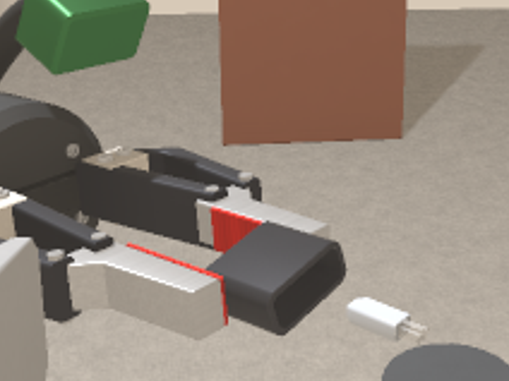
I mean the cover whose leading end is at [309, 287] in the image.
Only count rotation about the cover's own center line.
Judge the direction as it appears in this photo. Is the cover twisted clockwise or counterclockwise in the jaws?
Counterclockwise
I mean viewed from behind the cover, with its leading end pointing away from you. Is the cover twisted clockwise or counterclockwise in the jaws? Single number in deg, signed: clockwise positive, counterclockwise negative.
14
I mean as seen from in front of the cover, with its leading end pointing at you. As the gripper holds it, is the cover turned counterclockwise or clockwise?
Counterclockwise
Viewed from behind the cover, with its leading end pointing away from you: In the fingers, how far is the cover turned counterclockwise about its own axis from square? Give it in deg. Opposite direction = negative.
-14
